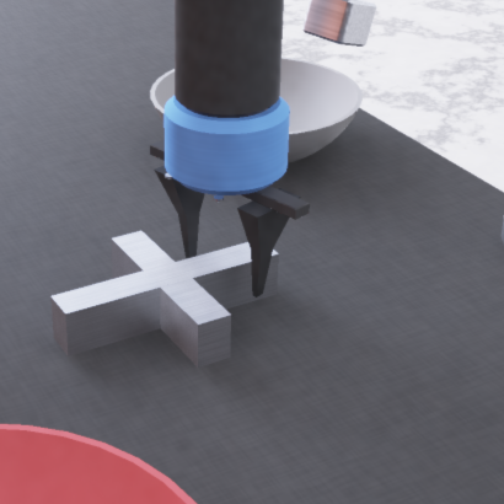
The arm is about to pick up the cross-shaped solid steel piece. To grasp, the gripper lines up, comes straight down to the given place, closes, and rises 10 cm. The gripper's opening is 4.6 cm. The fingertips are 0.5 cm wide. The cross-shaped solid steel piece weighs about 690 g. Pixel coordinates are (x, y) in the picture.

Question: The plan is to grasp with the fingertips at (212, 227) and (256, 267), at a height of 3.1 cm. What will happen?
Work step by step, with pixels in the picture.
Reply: Way in: clear.
Between the pads: nothing. They close 0.7 cm short of it.
Answer: The fingers miss it, and close on air.
